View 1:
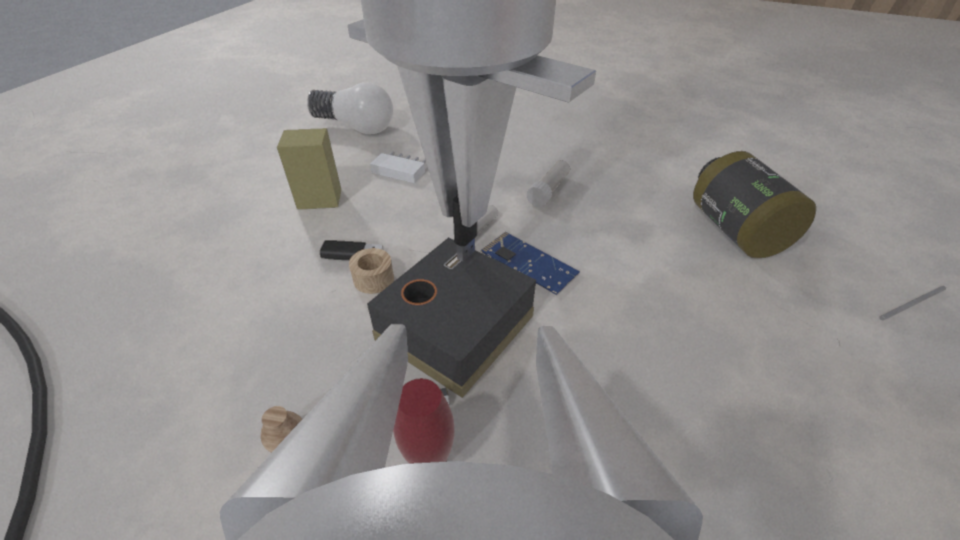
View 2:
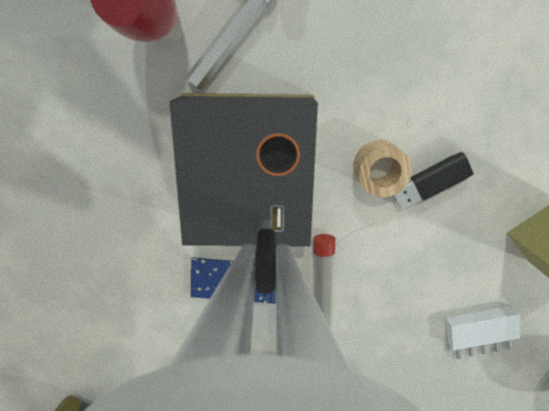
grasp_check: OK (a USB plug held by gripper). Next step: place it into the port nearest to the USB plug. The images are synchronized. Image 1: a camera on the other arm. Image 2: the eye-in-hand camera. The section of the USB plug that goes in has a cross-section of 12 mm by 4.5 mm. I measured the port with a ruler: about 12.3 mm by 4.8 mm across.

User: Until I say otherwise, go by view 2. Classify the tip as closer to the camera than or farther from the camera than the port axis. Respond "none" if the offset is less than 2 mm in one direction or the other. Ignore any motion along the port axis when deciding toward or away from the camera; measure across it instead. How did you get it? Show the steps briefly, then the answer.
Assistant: View 2: tip at (267, 231), port at (277, 218)
View 1: tip at (466, 254), port at (454, 260)
Let g be the gap along the axis, d the offset away from view 2's camera, and s the offset to the right in view 2
s ≈ -4.7 mm
In view 2 it looks 5.9 mm out along the axis: 0.4 g + 0.91 d + 0.03 s = 5.9
In view 1 it looks 3.2 mm out along the axis: 0.74 g + 0.51 d + 0.44 s = 3.2
Solving: g = 3.6 mm, d = 5.0 mm
=> farther

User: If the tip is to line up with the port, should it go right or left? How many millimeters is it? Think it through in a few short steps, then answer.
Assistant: Tip at (267, 231), port at (277, 218)
Gap along the axis ≈ 3.7 mm
Pushed straight in, it lands at (267, 228)
Its miss has a component of 9.9 px left
Scale that way ≈ 2.09 px/mm
Offset = 9.9 / 2.09 = 4.7 mm
=> right, 4.7 mm

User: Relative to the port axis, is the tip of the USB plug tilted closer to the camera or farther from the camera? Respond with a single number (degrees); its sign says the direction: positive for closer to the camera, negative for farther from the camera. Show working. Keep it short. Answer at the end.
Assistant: Tip at (267, 231)
30 mm back along its center line: (265, 263)
If it were straight, that would be at (265, 263)
The difference has a component of 0.0 px farther from the camera
At about 2.18 px/mm, that's 0.0 / 2.18 = 0.0 mm
Its tail end leans asin(0.0 / 30) = 0° that way
=> 0

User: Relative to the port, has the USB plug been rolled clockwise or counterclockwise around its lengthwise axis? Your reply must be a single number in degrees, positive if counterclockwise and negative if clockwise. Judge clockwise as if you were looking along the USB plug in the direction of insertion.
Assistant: 0
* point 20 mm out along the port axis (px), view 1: (453, 234)
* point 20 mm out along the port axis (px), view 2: (277, 237)
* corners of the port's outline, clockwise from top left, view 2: (272, 206), (282, 206), (282, 230), (272, 230)
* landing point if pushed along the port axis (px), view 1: (466, 259)
